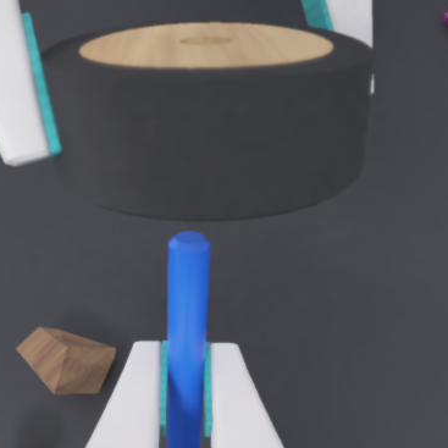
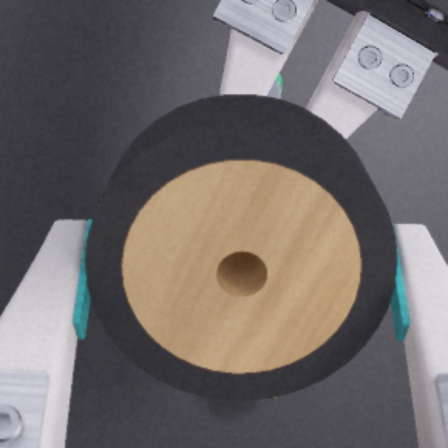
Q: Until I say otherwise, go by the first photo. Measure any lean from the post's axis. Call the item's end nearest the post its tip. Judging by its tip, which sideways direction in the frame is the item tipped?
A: Right
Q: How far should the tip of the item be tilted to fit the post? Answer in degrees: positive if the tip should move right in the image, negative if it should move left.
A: -3°
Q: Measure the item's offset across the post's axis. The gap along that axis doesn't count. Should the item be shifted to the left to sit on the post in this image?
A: Yes
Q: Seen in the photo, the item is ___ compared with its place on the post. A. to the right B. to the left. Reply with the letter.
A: A
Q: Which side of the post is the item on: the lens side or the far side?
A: the lens side
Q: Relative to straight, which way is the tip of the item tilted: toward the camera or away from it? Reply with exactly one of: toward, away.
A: away
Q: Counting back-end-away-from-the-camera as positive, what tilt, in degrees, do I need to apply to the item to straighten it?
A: 4 degrees
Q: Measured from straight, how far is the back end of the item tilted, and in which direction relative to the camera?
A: 4°, toward the camera
